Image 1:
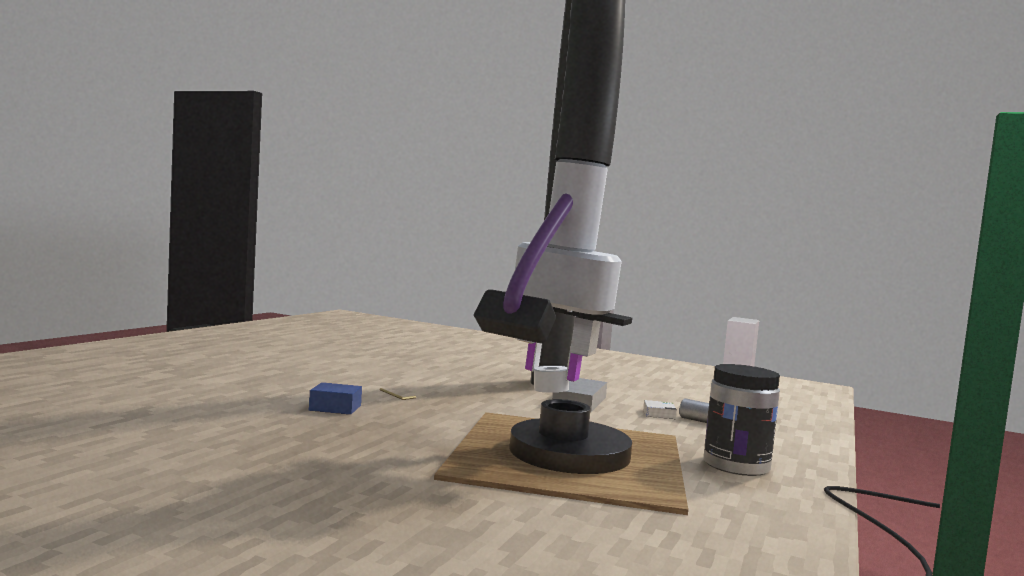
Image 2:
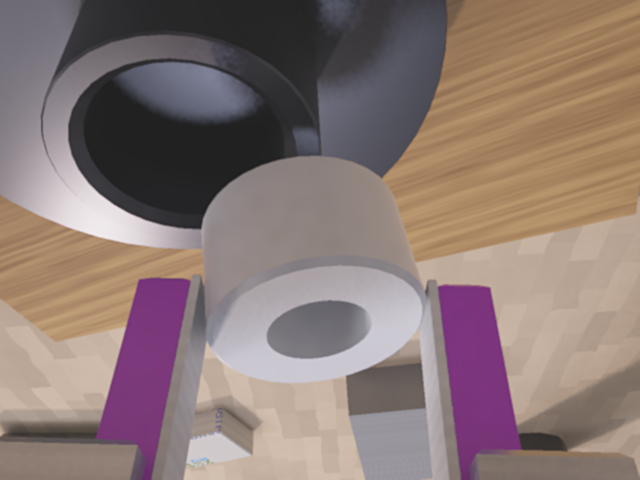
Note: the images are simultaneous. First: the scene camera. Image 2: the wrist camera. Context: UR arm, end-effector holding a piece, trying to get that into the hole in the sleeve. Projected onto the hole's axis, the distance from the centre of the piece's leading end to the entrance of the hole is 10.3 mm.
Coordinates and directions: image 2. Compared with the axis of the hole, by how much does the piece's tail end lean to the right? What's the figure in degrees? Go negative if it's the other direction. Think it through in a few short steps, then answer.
Leading end at (301, 230)
20 mm back along its center line: (319, 330)
If it were straight, that would be at (303, 331)
The difference has a component of 15.4 px to the right
At about 6.72 px/mm, that's 15.4 / 6.72 = 2.3 mm
Its tail end leans asin(2.3 / 20) = 7° that way, so its leading end points to the left
=> 7

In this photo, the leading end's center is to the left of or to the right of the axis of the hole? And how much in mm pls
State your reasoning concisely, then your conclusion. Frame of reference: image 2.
Leading end at (301, 230), hole at (185, 155)
Gap along the axis ≈ 10.3 mm
Pushed straight in, it lands at (300, 186)
Its miss has a component of 116.1 px to the right
Scale that way ≈ 5.8 px/mm
Offset = 116.1 / 5.8 = 20.0 mm
=> right, 20.0 mm

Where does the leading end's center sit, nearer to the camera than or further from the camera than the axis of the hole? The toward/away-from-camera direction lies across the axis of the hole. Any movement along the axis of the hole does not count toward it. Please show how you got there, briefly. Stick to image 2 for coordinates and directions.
Image 2: leading end at (301, 230), hole at (185, 155)
Image 1: leading end at (551, 389), hole at (565, 405)
Let g be the gap along the axis, d the offset away from image 2's camera, and s the offset to the right in image 2
s ≈ 20.0 mm
In image 2 it looks 8.9 mm out along the axis: 0.68 g + 0.73 d - 0.1 s = 8.9
In image 1 it looks 13.6 mm out along the axis: 0.97 g + 0.21 d + 0.12 s = 13.6
Solving: g = 10.4 mm, d = 5.2 mm
=> further
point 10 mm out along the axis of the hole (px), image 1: (566, 394)
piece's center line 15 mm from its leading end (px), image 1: (551, 373)
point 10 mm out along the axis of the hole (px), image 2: (179, 198)
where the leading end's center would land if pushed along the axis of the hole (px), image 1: (550, 400)
